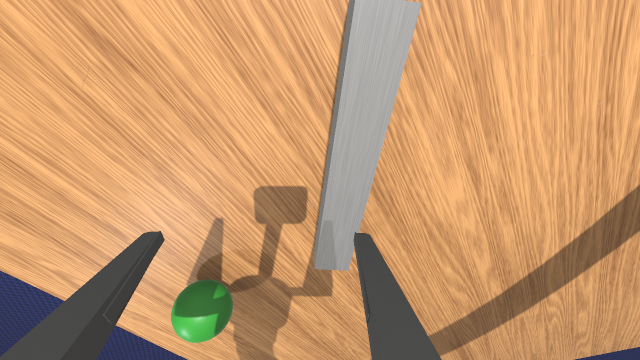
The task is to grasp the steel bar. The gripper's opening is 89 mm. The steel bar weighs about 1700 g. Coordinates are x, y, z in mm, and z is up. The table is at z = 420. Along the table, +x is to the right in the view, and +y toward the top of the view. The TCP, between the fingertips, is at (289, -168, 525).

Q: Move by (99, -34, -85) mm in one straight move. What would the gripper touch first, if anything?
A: The steel bar

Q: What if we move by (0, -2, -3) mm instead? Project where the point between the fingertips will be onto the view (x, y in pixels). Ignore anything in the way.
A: (261, 233)

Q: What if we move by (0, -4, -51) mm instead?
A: (274, 179)

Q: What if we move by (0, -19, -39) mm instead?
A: (274, 210)
